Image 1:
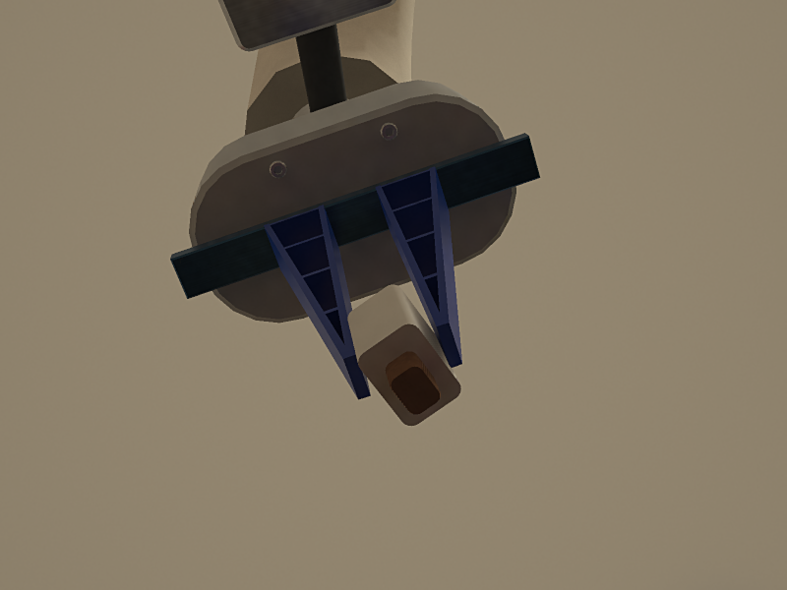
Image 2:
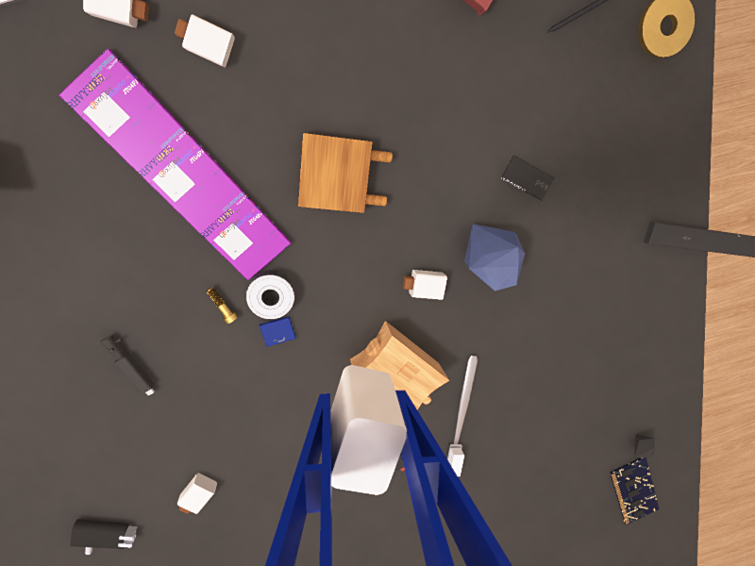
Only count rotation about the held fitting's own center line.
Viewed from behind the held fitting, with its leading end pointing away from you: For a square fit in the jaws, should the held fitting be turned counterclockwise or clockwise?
Counterclockwise
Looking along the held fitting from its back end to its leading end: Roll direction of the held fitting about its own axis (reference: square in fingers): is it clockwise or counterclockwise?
Clockwise
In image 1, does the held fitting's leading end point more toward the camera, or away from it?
Toward
